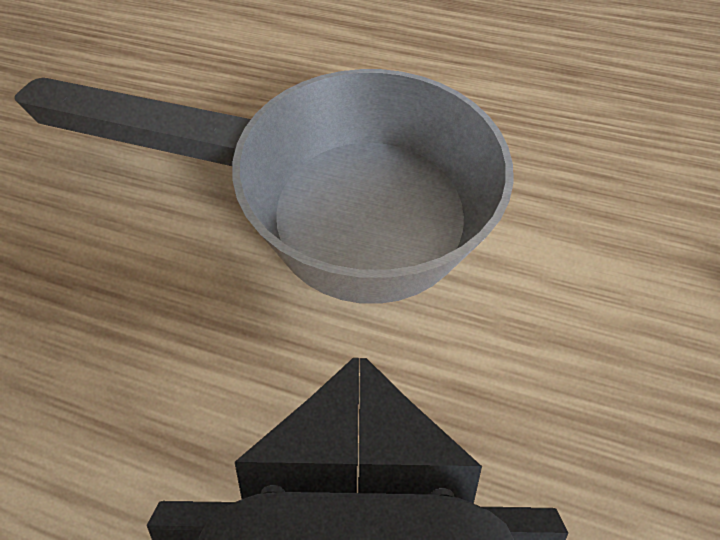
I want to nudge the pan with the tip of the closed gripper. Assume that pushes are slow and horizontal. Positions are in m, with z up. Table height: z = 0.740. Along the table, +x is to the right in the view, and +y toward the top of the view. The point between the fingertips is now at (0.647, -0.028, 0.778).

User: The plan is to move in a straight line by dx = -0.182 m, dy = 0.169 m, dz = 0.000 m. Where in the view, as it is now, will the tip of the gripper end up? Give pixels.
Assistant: (51, 78)

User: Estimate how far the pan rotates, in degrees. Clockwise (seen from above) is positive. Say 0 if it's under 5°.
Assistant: 9

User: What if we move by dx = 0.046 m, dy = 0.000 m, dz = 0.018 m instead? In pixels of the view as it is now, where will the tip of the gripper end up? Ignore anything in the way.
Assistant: (506, 360)

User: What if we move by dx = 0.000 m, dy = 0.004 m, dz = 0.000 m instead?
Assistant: (359, 360)
